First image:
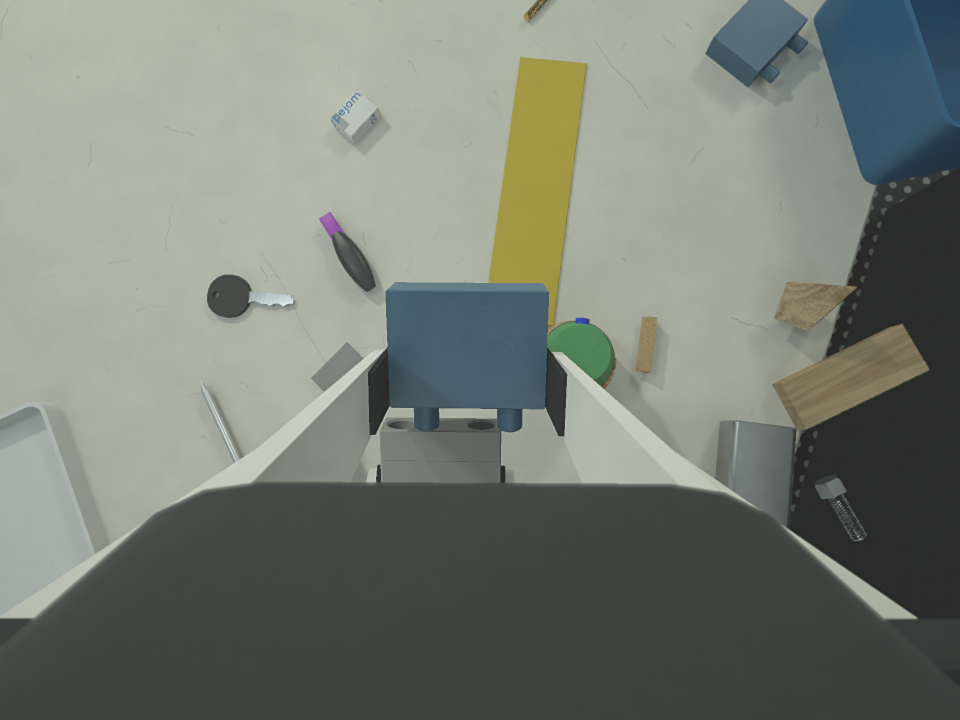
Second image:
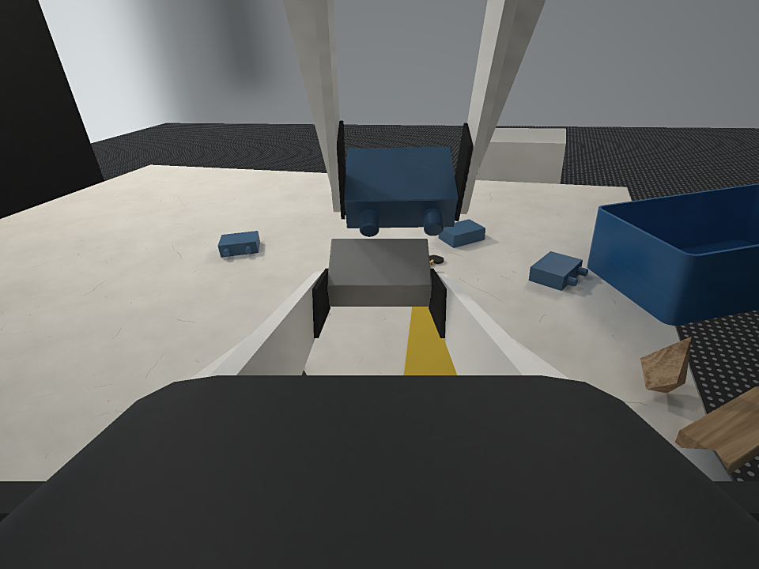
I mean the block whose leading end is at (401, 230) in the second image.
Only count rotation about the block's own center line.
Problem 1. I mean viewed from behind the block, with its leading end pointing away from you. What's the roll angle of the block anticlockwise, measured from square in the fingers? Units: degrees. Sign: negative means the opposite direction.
-2
